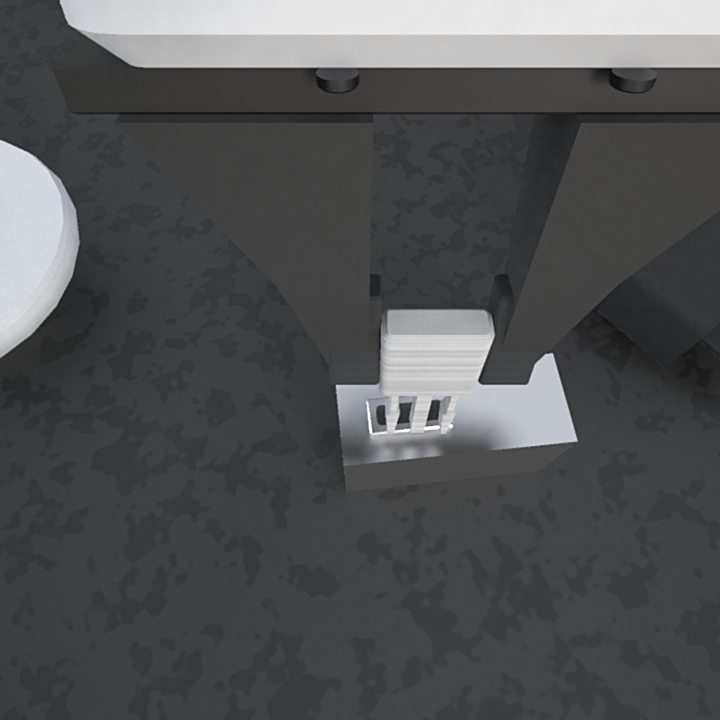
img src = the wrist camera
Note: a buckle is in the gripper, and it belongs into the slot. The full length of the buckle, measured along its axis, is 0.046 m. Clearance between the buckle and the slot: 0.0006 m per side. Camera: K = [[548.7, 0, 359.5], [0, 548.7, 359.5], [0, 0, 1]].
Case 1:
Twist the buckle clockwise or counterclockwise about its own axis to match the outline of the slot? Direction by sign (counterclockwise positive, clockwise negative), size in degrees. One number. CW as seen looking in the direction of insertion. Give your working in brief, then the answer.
Across its tip, its midline runs from (386, 425) to (445, 425)
Matched to the slot, that would run from (387, 428) to (445, 422)
So it's rolled about 6° clockwise
So: 6
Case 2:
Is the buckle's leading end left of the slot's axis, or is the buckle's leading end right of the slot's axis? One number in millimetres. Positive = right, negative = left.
2.5
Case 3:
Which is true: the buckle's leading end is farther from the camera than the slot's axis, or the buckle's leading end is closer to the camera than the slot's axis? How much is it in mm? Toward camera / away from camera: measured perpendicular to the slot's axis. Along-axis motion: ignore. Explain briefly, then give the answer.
Tip at (416, 425), slot at (409, 412)
Gap along the axis ≈ 3.5 mm
Pushed straight in, it lands at (415, 429)
Its miss has a component of 15.0 px closer to the camera
Scale that way ≈ 3.59 px/mm
Offset = 15.0 / 3.59 = 4.2 mm
So: closer, 4.2 mm
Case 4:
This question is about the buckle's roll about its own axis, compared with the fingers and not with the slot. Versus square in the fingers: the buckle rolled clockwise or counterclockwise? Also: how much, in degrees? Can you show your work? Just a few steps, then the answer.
Across its tip, its midline runs from (386, 425) to (445, 425)
Square in the fingers, that would run from (386, 425) to (445, 425)
So it's rolled about 0°
So: 0 degrees
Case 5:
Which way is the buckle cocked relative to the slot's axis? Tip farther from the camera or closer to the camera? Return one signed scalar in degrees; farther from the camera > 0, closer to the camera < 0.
-6
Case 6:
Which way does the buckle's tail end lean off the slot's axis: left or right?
left
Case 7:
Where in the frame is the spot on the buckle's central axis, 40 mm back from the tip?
(434, 340)
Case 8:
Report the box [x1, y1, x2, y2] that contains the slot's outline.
[375, 399, 443, 425]
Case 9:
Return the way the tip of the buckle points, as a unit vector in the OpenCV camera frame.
[0.00, 0.52, 0.86]
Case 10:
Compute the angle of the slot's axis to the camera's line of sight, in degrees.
20 degrees
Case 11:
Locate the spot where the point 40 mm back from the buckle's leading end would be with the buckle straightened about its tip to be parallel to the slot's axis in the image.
(436, 359)
